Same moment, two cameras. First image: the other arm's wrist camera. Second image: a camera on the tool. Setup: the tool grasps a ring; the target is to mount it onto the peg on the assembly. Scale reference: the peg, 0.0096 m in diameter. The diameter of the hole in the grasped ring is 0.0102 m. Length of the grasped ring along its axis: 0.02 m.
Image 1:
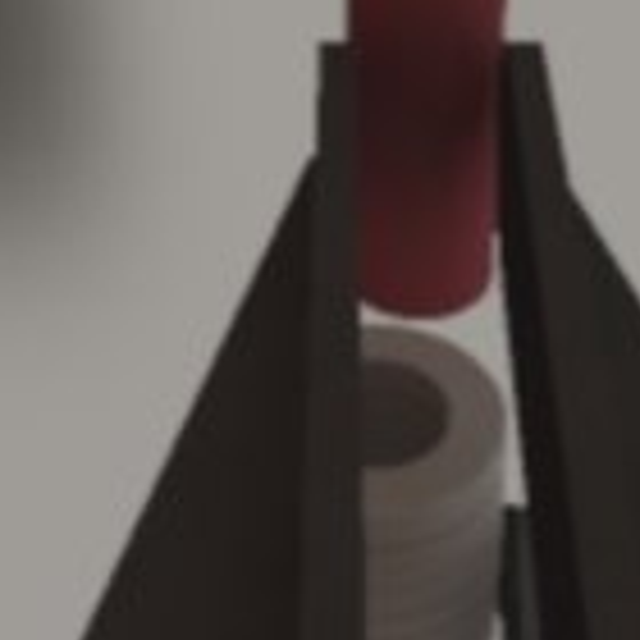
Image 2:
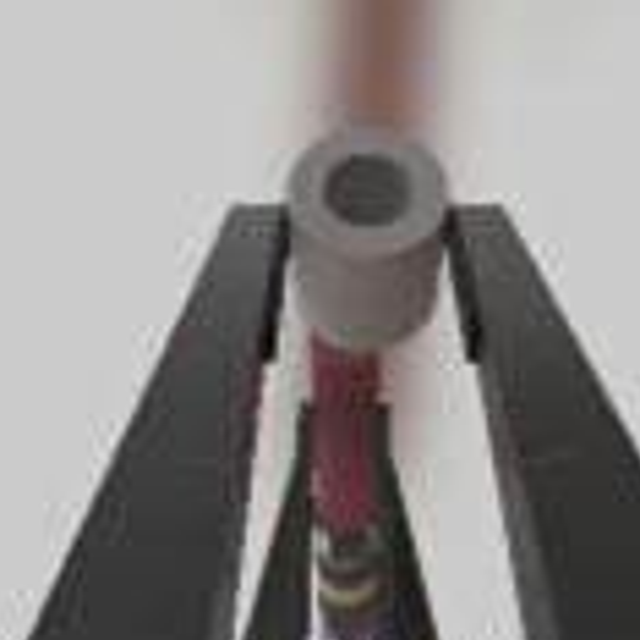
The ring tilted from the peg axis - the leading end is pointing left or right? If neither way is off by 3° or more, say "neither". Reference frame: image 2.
neither

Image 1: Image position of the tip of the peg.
(418, 269)

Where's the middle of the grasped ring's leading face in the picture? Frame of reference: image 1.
(374, 412)

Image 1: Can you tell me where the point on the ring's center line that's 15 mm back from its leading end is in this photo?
(371, 566)

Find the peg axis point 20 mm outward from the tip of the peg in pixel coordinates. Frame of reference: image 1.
(411, 489)

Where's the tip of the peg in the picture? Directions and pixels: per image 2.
(344, 333)

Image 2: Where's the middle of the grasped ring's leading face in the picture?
(366, 289)

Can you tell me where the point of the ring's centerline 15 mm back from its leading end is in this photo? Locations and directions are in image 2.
(367, 217)

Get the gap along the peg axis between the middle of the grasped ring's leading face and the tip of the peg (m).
0.0119

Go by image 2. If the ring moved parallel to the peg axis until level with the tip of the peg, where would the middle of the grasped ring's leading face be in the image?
(365, 338)

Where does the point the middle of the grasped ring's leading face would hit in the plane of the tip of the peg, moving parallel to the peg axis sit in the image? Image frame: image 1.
(376, 278)
